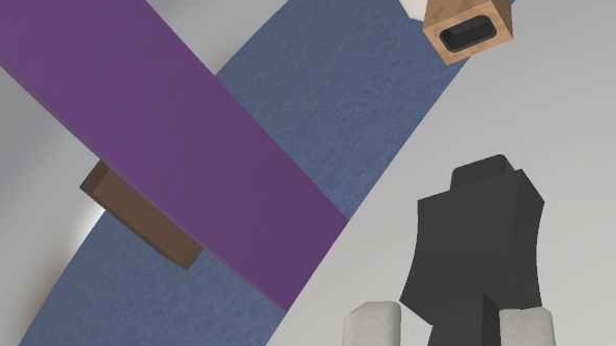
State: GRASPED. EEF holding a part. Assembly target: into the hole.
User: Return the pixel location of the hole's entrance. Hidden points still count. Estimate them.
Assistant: (467, 34)
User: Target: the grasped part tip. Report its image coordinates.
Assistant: (483, 169)
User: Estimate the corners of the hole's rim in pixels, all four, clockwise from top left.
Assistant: (439, 34), (484, 15), (496, 34), (451, 52)
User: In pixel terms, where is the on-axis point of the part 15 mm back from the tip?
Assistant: (473, 263)
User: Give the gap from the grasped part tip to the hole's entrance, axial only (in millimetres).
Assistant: 30
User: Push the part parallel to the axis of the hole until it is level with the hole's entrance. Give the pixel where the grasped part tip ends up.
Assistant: (485, 46)
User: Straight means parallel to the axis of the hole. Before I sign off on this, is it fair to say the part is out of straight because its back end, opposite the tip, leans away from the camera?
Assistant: Yes
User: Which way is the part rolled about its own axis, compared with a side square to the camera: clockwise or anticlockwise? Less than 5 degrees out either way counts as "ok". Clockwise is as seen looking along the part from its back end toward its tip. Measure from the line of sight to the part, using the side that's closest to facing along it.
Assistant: anticlockwise
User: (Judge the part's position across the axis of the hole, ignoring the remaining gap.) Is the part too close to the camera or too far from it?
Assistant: Too far
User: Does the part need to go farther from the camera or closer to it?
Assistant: Closer to the camera, by 2 mm.
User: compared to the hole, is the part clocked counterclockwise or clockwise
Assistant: counterclockwise
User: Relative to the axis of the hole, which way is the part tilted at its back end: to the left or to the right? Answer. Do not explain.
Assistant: left
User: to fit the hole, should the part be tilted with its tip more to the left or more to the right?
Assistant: left
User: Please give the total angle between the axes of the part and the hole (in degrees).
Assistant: 4
